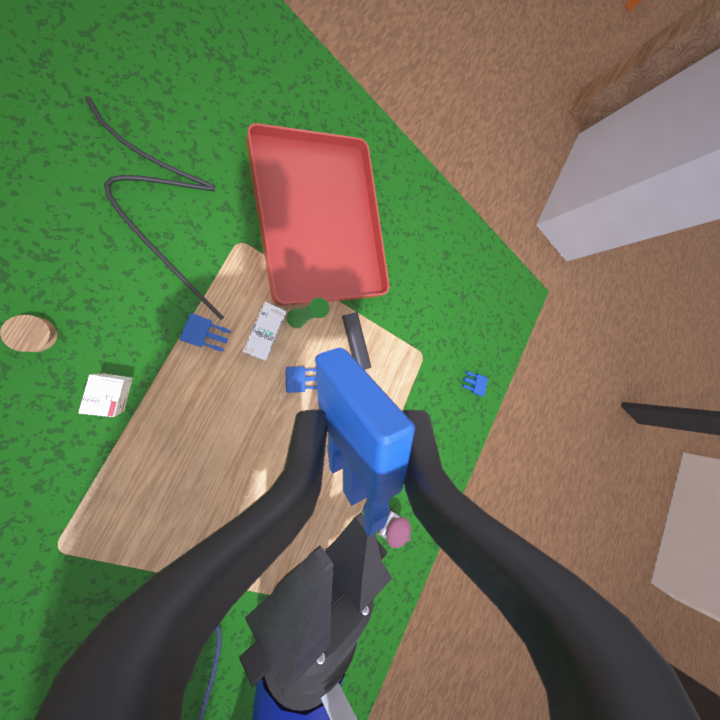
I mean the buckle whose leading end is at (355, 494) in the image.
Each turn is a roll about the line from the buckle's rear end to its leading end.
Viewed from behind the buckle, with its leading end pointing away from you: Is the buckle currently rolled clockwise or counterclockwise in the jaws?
Counterclockwise
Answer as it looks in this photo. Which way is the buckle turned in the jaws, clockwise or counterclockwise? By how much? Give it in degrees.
30° counterclockwise
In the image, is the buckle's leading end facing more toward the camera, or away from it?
Away
